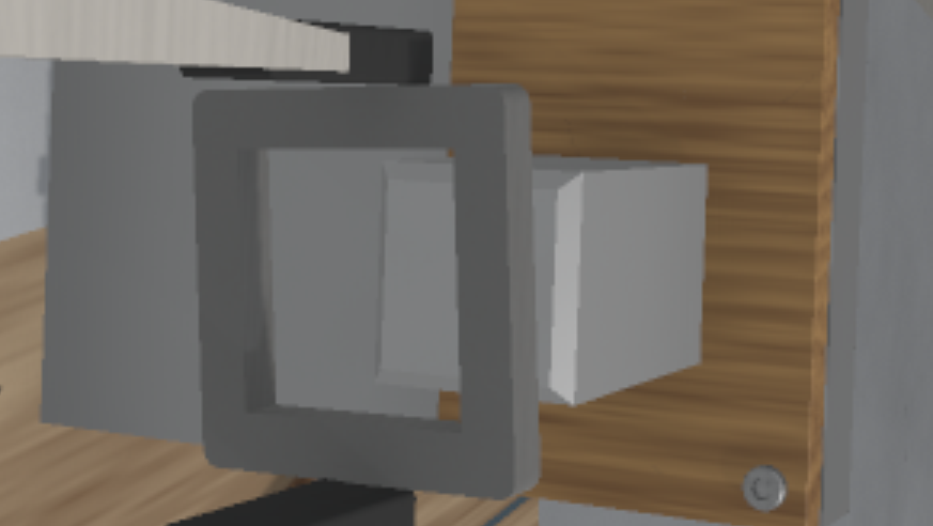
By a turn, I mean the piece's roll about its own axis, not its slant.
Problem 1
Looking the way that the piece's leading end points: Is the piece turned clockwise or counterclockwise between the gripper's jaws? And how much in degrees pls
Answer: 3 deg counterclockwise

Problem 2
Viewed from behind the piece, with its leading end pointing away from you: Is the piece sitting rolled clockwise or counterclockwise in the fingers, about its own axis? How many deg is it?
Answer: 3 deg counterclockwise

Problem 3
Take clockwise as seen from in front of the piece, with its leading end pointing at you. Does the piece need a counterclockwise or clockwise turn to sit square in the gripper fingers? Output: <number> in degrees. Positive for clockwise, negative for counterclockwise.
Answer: -3

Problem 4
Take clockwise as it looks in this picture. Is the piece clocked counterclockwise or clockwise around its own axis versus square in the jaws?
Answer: Counterclockwise
